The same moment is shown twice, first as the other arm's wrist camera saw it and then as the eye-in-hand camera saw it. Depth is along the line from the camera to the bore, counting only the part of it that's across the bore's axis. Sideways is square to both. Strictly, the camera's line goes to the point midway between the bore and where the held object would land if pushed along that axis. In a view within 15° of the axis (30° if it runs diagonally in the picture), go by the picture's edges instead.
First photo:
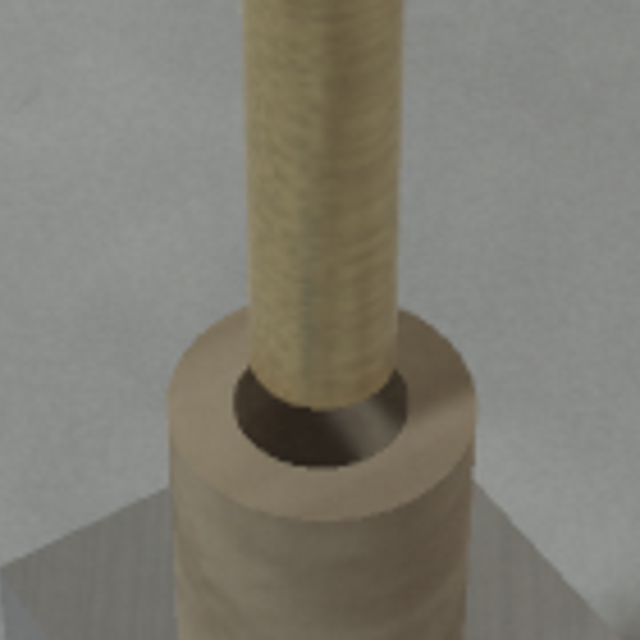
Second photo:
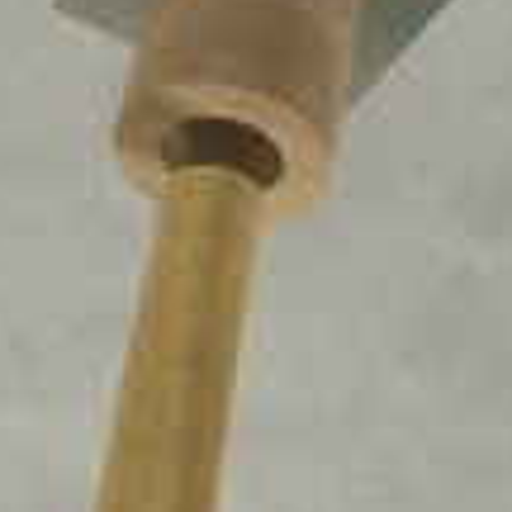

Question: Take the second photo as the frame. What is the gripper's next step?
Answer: It's lined up and straight, so slide it straight in.
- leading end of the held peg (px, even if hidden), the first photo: x=322, y=367
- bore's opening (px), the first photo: x=321, y=402
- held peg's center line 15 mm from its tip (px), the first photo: x=322, y=187
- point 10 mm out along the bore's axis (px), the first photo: x=321, y=287
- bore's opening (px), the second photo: x=221, y=158
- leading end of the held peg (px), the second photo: x=216, y=188
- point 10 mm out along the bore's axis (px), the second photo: x=201, y=254
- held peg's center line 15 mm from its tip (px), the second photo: x=186, y=340
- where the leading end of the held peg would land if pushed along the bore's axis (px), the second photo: x=222, y=157
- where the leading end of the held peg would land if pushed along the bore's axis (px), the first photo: x=322, y=404

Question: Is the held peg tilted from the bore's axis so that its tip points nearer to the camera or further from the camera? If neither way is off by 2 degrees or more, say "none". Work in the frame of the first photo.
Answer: none
